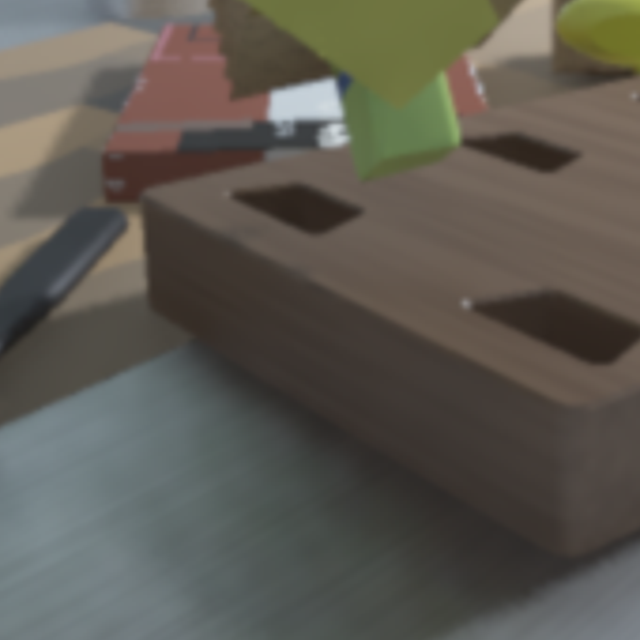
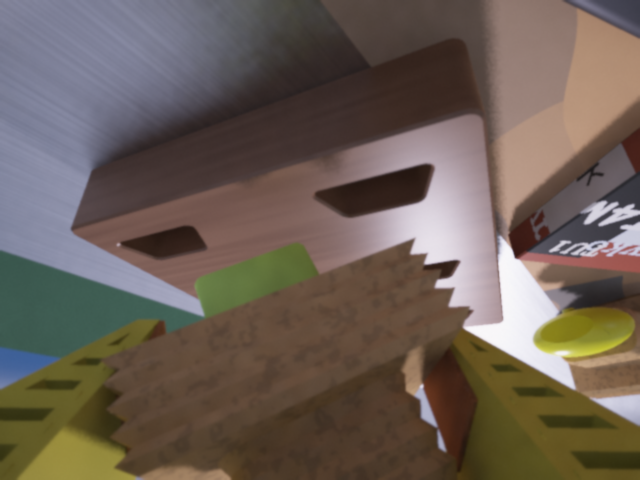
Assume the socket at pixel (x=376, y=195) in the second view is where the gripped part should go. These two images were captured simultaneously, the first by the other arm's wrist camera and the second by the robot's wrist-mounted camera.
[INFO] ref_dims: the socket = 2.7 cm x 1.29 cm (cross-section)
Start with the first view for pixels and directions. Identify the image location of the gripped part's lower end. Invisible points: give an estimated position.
(410, 162)

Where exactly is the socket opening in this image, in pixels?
(299, 204)

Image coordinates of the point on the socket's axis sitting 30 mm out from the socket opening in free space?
(292, 24)

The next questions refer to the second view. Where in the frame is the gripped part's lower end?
(252, 273)

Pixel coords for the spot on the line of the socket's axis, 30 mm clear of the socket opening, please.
(386, 320)

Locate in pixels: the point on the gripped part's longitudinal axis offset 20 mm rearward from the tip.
(283, 344)

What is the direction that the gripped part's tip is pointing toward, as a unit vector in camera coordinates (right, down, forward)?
[-0.41, -0.73, 0.55]

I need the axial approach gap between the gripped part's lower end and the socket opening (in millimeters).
15

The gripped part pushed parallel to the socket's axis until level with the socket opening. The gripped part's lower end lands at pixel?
(257, 221)

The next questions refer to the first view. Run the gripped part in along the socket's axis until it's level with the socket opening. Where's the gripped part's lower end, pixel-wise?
(412, 259)

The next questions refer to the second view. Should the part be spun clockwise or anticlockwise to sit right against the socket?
anticlockwise

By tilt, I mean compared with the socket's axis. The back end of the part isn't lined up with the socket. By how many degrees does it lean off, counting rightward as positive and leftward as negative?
+25°

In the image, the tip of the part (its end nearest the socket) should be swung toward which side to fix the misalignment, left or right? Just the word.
right

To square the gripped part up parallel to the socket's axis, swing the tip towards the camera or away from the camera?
towards

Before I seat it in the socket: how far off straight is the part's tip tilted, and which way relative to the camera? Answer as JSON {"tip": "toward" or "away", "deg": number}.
{"tip": "away", "deg": 8}

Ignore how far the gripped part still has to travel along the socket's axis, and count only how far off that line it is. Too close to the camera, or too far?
Too far.

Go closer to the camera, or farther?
Closer.

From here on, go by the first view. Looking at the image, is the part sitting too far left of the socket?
No

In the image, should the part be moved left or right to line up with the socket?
Left
